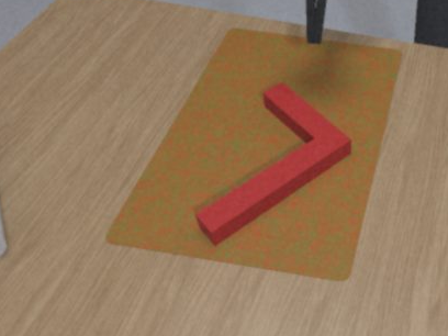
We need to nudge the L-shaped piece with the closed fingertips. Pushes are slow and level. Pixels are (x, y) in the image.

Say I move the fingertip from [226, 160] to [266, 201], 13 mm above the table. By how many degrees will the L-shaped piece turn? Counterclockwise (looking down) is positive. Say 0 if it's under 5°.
18
